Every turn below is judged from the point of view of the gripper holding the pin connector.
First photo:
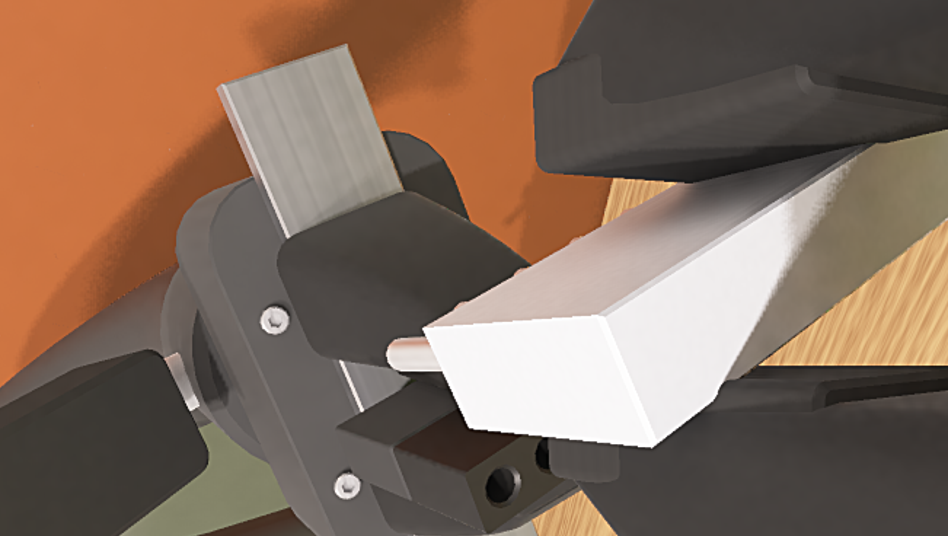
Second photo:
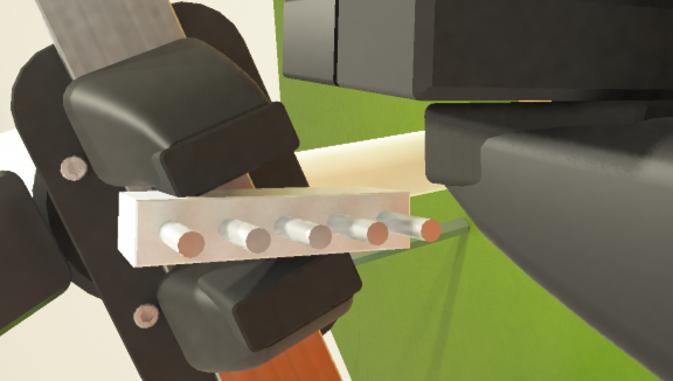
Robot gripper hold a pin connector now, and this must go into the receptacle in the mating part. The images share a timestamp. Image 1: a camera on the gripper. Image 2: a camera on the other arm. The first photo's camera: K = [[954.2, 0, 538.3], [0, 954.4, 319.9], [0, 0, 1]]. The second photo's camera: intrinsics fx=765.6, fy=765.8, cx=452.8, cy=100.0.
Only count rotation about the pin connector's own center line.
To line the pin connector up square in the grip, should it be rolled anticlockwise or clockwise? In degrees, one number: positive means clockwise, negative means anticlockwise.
25

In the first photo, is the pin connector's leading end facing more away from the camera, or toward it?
Away
